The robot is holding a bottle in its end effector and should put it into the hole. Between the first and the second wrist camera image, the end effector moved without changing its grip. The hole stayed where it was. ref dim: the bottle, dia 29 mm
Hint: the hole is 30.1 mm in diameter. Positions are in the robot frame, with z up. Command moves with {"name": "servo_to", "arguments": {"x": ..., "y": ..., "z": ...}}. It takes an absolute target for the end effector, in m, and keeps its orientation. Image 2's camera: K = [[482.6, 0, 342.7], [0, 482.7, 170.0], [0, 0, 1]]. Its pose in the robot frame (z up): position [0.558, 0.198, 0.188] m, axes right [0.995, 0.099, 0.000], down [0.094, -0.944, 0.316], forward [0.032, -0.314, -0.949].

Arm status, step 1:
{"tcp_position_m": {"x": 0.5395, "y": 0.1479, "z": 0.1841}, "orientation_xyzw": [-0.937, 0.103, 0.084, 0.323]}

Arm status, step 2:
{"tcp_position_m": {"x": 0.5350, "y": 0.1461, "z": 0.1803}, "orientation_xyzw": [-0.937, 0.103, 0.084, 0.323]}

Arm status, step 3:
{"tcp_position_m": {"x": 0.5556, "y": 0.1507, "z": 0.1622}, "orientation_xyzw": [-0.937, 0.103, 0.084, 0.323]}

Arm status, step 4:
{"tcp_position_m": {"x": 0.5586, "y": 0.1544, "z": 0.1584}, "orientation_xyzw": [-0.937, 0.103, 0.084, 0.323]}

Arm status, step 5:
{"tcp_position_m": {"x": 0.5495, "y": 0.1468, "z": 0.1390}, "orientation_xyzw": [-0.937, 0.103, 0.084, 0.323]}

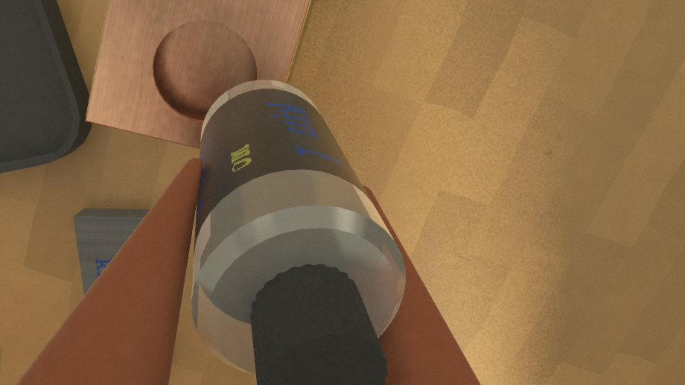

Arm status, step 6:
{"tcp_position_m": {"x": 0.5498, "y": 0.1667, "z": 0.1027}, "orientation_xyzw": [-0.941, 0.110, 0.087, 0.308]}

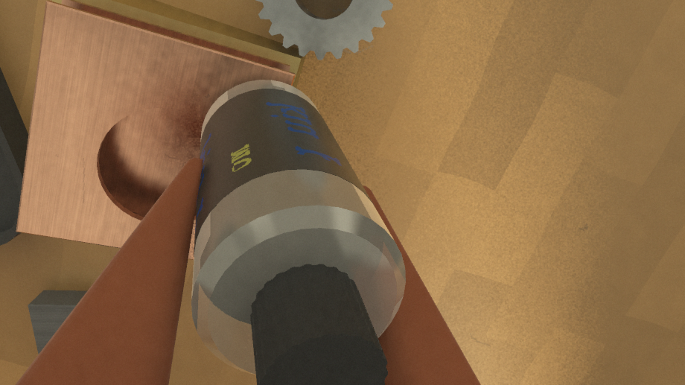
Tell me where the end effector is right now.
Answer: {"x": 0.5498, "y": 0.1667, "z": 0.1027}

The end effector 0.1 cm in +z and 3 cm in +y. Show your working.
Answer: Now at {"x": 0.5498, "y": 0.1667, "z": 0.1027}
Move by {"x": 0.0000, "y": 0.0300, "z": 0.0010}
x: 0.5498 + 0.0000 = 0.5498
y: 0.1667 + 0.0300 = 0.1967
z: 0.1027 + 0.0010 = 0.1037
Final answer: {"name": "servo_to", "arguments": {"x": 0.5498, "y": 0.1967, "z": 0.1037}}
